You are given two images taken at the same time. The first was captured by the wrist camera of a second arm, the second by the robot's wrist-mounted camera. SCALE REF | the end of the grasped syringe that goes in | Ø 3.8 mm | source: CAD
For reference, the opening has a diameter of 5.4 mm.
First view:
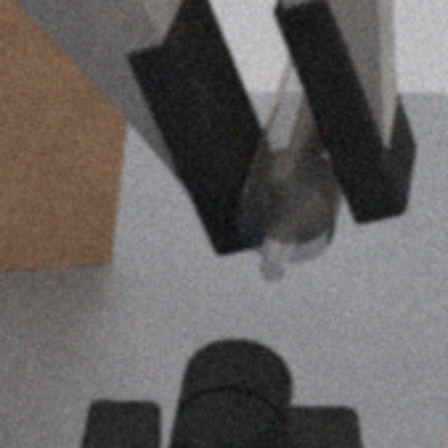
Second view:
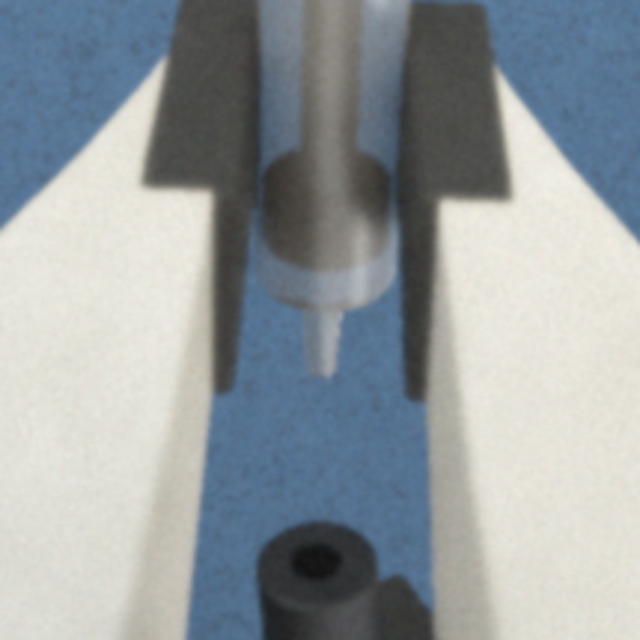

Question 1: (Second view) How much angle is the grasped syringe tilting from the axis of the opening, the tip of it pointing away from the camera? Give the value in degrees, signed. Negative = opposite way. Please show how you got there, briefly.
Tip at [320, 367]
30 mm back along its center line: [329, 99]
If it were straight, that would be at [298, 94]
The difference has a component of 5.5 px toward the camera
At about 5.2 px/mm, that's 5.5 / 5.2 = 1.1 mm
Its tail end leans asin(1.1 / 30) = 2° that way, so its tip points away from the camera
Answer: 2
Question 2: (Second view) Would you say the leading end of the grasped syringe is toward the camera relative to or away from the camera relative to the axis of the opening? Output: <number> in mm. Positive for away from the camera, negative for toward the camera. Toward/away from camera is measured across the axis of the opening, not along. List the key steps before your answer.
The second view: tip at [320, 367], opening at [316, 561]
The first view: tip at [271, 272], opening at [238, 381]
Let g be the gap along the axis, d the offset away from the second view's camera, and s the offset to the right in the second view
s ≈ 2.0 mm
In the second view it looks 17.7 mm out along the axis: 0.73 g + 0.68 d - 0.01 s = 17.7
In the first view it looks 14.5 mm out along the axis: 0.59 g - 0.74 d + 0.32 s = 14.5
Solving: g = 23.9 mm, d = 0.4 mm
Answer: 0.4
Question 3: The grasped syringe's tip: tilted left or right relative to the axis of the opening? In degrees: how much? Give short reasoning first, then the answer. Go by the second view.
Tip at [320, 367]
30 mm back along its center line: [329, 99]
If it were straight, that would be at [298, 94]
The difference has a component of 31.1 px right
At about 11.05 px/mm, that's 31.1 / 11.05 = 2.8 mm
Its tail end leans asin(2.8 / 30) = 5° that way, so its tip points left
Answer: 5 degrees left
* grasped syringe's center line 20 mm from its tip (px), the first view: [294, 190]
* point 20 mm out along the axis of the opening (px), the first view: [253, 289]
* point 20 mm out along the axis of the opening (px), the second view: [302, 402]
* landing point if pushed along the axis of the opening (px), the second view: [335, 557]
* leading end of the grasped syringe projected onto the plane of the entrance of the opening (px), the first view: [256, 380]
